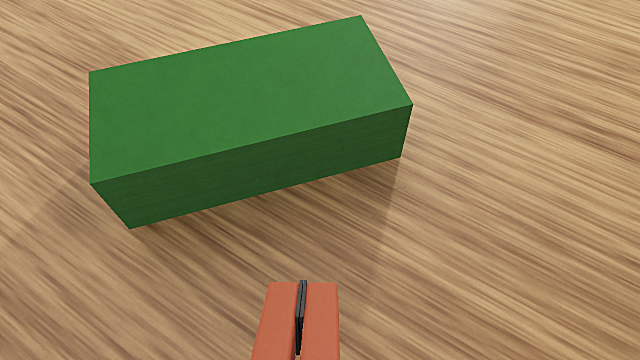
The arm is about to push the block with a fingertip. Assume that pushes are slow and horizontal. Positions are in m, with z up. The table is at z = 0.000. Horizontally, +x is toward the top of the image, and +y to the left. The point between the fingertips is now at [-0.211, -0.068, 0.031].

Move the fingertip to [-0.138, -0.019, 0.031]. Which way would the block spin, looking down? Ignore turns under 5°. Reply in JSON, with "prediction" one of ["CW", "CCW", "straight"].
{"prediction": "CW"}
